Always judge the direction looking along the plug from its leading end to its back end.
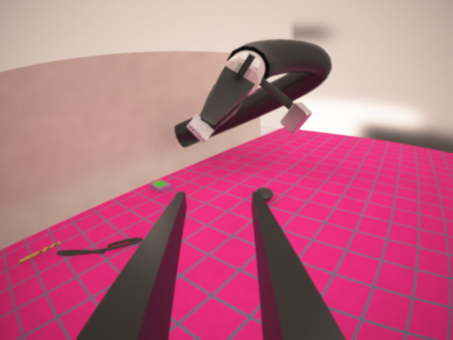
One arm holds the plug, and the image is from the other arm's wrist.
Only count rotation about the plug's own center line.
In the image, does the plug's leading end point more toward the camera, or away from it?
toward
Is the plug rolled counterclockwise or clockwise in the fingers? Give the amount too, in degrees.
18° clockwise
